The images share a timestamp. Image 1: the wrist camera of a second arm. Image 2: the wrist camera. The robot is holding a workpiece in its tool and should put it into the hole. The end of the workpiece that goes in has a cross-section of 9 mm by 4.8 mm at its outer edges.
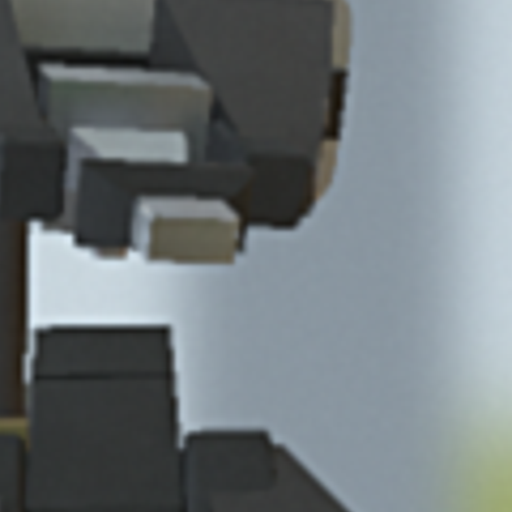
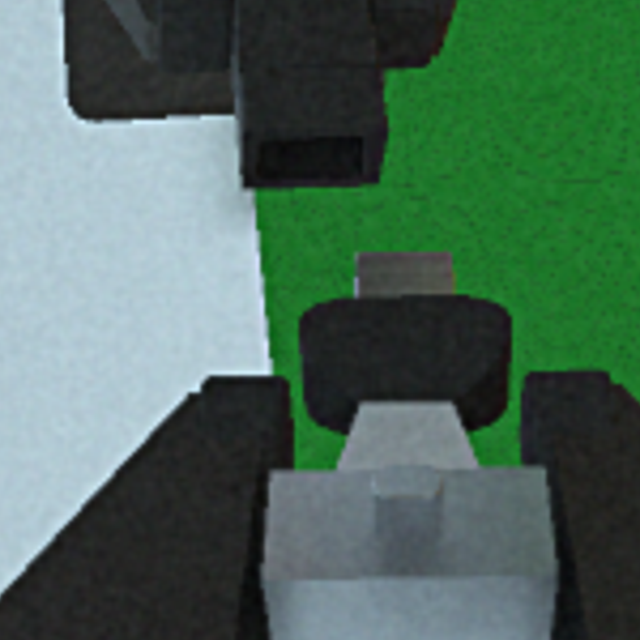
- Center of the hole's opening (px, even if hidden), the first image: x=102, y=360
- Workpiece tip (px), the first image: x=192, y=240
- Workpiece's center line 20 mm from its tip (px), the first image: x=150, y=189
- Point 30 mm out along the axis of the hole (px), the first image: x=100, y=191
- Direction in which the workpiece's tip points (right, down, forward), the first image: [0.22, 0.35, -0.91]
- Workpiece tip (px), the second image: x=404, y=270
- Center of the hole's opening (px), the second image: x=313, y=158
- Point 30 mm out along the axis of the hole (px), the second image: x=352, y=458
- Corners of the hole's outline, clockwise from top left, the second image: x=258, y=139, x=373, y=136, x=366, y=177, x=255, y=181
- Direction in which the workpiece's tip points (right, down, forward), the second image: [-0.05, -0.64, 0.77]
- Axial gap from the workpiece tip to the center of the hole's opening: 6.5 mm
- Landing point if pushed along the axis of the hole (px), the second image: x=395, y=214
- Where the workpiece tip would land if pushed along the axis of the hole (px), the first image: x=197, y=281

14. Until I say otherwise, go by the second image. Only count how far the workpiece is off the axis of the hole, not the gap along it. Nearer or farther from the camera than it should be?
farther

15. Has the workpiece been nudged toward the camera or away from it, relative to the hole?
Away from it

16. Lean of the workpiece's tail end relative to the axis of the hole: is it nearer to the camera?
Yes

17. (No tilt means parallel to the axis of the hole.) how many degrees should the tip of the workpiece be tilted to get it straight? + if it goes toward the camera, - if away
+19°

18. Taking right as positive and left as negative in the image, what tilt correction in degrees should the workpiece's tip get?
-6°

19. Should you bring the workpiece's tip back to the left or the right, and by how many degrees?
The left, 6°

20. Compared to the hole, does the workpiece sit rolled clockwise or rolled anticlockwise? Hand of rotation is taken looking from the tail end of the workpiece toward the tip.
Anticlockwise

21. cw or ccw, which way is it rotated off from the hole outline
ccw

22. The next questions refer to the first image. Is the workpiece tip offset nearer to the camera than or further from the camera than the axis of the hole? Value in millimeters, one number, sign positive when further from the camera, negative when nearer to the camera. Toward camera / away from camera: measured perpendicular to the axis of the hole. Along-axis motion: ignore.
-8.6

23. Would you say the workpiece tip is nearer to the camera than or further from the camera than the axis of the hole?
Nearer
